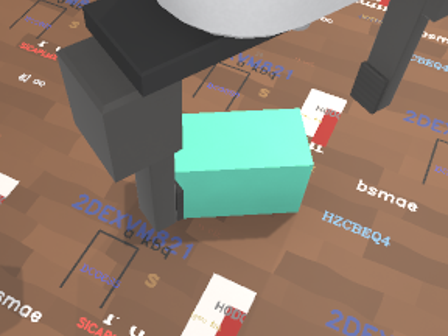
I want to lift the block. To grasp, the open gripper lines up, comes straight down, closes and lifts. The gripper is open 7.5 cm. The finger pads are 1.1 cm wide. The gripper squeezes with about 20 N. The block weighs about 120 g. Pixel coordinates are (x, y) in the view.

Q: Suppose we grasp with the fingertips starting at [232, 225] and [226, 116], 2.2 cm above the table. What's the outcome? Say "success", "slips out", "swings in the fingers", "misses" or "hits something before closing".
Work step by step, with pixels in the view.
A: Way in: clear.
The fingers overlap it by 2.3 cm from their tips.
Width at the pads: 3.8 cm
Once gripped, the pads press on it head-on.
Weight: about 120 g
Center of mass: [232, 165], 0.2 cm horizontally from the middle of where it's gripped
The pads can hold that.
Answer: success
